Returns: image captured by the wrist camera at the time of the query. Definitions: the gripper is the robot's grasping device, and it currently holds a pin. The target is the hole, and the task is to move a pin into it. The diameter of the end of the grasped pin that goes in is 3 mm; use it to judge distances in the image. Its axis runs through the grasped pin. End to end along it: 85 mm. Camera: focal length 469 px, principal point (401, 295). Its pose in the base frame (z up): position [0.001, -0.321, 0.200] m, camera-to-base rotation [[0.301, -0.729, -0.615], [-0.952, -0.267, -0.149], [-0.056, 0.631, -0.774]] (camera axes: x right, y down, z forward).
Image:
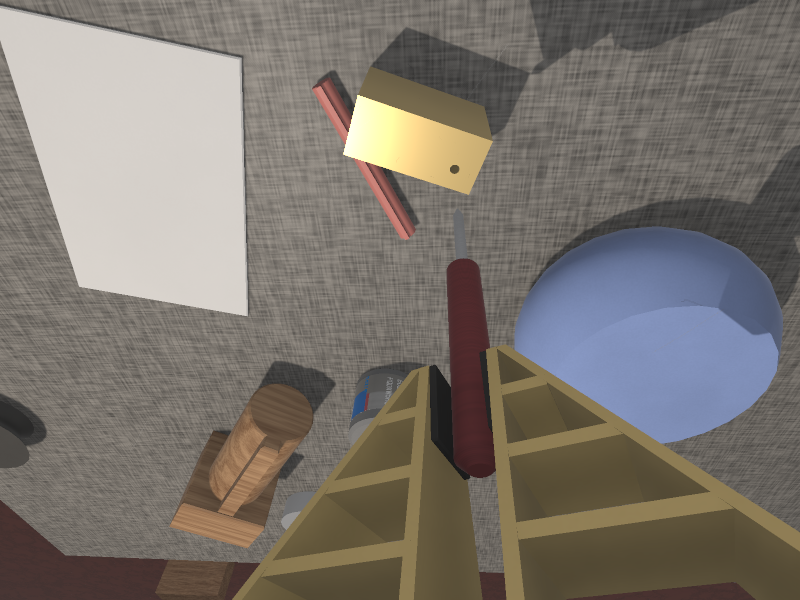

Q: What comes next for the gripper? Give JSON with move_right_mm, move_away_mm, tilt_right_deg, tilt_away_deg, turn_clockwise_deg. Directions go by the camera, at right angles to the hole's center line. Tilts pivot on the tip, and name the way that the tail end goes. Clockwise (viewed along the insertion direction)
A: {"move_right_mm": 0.0, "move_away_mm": 0.1, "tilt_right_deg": 0, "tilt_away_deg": 0, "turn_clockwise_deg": 0}
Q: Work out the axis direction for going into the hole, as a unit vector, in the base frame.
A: [0.00, 0.00, -1.00]
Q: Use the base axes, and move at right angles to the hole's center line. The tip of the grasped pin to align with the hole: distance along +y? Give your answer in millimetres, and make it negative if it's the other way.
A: -0.1
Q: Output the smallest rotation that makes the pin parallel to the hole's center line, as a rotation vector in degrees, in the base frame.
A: [0, 0, 0]
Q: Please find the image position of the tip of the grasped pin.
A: (457, 208)
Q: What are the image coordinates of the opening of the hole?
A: (454, 169)
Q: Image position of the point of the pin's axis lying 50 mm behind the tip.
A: (467, 321)
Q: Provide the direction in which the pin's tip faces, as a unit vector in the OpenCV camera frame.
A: [0.05, -0.63, 0.78]
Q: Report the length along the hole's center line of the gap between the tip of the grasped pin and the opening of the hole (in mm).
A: 28.1 mm
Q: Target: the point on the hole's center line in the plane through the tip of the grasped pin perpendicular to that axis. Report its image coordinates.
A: (457, 209)
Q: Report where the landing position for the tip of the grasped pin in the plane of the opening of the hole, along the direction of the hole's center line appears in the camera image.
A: (454, 169)
